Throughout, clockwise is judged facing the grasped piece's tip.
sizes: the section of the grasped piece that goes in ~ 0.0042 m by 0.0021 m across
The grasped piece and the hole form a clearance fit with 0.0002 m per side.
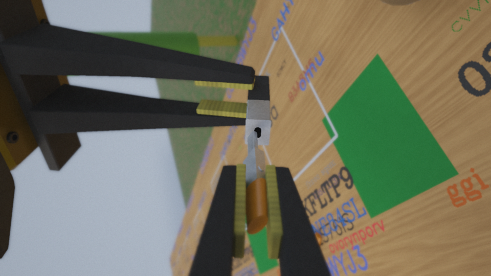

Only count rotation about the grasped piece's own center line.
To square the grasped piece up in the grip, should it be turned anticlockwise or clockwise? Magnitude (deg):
Clockwise, 30 degrees
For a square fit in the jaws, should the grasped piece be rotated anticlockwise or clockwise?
Clockwise
